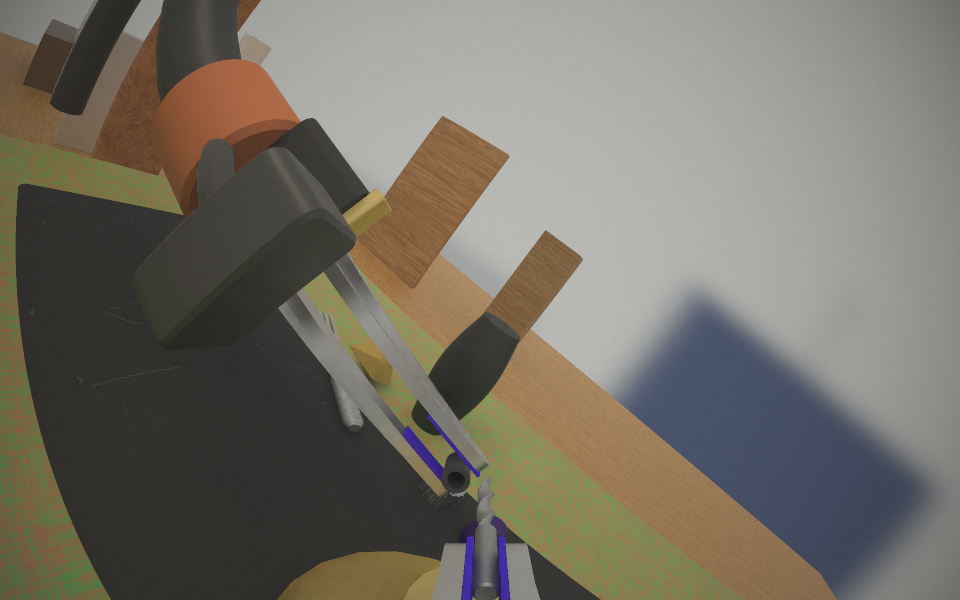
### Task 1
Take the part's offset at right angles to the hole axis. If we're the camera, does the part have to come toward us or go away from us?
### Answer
away from us
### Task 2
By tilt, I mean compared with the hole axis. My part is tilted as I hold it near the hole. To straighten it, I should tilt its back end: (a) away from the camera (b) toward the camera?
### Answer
b
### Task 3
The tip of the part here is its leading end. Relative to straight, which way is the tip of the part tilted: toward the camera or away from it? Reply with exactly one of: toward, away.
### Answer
toward
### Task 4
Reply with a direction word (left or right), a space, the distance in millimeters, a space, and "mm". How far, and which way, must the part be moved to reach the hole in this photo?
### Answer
left 11.2 mm
